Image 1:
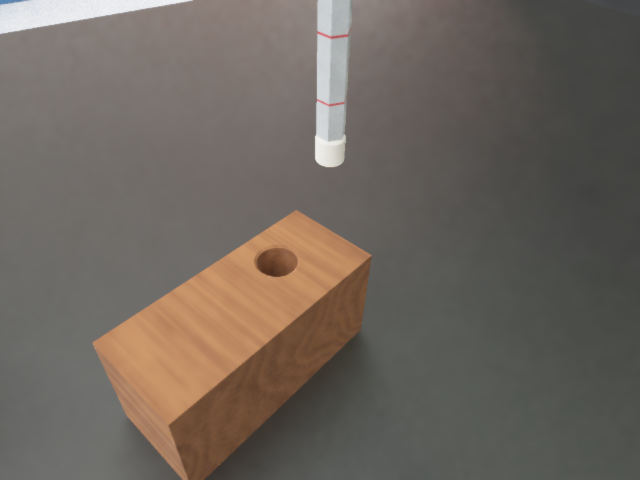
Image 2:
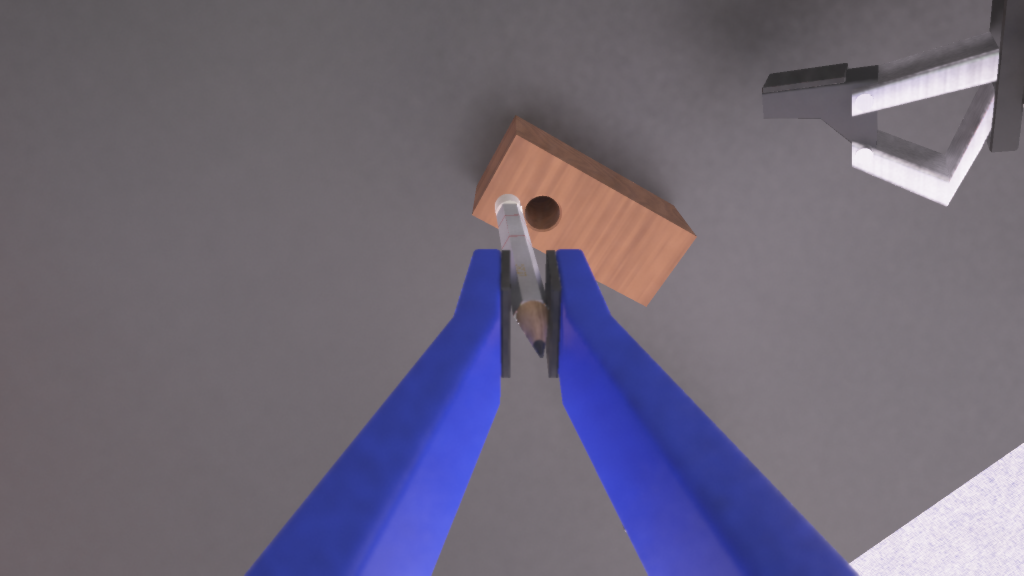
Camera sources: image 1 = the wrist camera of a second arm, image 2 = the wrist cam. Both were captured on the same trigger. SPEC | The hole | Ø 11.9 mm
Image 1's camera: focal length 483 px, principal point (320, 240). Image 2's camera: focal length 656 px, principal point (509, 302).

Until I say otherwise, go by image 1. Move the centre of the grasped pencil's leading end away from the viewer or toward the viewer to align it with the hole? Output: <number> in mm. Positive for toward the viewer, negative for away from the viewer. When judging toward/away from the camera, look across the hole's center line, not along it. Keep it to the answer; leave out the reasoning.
9
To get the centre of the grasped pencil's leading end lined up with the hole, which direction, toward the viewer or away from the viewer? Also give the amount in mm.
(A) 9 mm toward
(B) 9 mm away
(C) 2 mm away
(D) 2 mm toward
A
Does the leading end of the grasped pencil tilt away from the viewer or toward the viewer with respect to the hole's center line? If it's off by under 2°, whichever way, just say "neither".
away
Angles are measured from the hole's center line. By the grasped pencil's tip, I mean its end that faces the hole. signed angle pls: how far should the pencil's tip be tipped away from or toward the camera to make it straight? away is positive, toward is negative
-4°
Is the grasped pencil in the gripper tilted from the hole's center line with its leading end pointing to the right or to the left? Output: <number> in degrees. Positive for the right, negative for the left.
1
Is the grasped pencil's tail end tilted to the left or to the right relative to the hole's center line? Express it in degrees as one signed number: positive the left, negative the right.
1
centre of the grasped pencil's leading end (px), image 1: (329, 161)
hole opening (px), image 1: (277, 260)
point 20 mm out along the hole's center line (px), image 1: (275, 205)
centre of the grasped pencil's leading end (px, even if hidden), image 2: (507, 205)
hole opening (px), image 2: (542, 213)
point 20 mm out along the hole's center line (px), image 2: (545, 233)
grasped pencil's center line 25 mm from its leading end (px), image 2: (514, 235)
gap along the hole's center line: 28 mm
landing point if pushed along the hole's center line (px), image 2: (507, 179)
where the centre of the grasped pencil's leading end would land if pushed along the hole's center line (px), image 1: (325, 240)
